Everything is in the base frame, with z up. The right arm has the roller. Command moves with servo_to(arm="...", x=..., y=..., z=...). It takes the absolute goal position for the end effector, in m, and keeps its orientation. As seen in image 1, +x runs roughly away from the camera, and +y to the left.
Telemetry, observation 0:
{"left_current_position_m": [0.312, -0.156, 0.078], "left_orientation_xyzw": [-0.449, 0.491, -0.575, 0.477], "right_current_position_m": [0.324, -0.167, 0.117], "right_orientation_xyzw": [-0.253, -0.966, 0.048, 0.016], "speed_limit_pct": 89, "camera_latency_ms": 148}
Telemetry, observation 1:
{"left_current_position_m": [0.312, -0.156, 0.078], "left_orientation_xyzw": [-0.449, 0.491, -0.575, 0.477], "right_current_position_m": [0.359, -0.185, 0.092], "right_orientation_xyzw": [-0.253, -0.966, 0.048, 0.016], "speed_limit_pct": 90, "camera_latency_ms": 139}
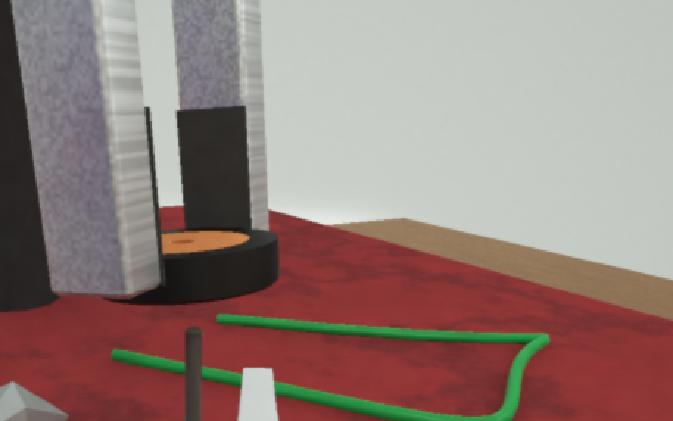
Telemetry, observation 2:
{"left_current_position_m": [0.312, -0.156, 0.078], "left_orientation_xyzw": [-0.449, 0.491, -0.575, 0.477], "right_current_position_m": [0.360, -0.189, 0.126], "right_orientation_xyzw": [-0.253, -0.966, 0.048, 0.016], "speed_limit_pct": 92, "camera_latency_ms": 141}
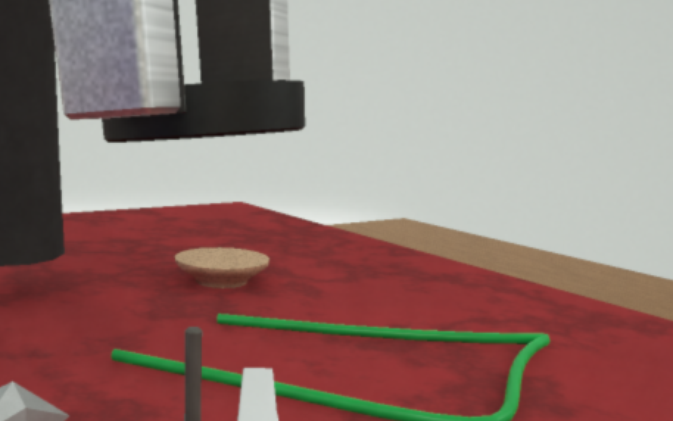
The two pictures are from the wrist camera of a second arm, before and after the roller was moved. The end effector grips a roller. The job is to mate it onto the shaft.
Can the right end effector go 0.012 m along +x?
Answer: servo_to(arm="right", x=0.372, y=-0.189, z=0.126)

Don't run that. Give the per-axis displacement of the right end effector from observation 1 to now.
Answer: [0.001, -0.004, 0.034]
